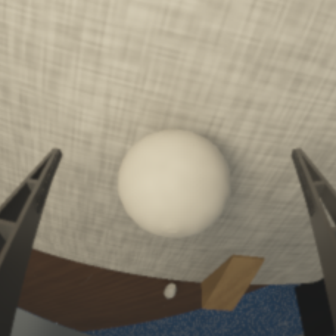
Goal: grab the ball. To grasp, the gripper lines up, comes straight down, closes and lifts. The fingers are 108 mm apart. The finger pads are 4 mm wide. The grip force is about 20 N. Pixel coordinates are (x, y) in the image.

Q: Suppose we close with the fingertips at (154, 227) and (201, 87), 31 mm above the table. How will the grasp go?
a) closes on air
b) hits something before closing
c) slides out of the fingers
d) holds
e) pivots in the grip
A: d
